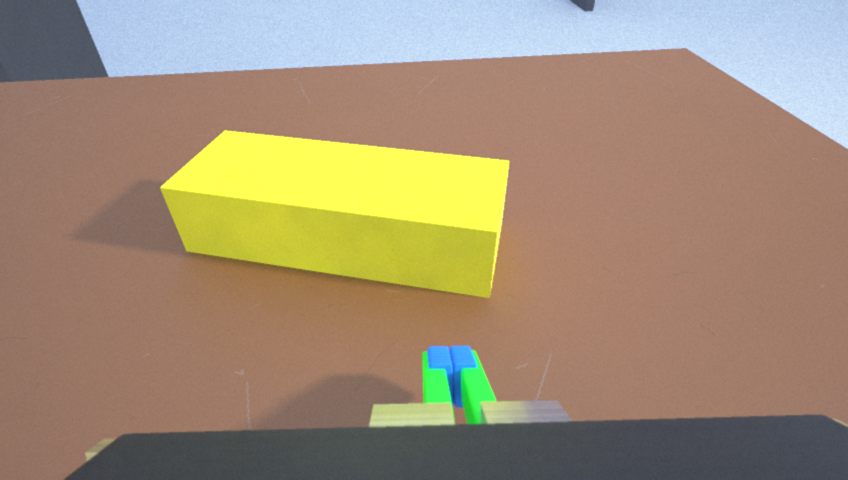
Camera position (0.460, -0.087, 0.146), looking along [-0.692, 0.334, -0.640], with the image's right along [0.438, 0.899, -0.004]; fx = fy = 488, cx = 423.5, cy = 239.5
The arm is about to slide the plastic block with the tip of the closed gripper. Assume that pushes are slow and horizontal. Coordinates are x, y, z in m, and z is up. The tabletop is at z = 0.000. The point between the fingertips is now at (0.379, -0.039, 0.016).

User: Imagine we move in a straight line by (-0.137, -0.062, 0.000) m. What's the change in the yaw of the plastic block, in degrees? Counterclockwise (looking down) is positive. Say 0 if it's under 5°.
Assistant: -14

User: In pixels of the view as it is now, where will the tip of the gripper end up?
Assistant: (194, 195)

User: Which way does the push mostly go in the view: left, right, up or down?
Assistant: left
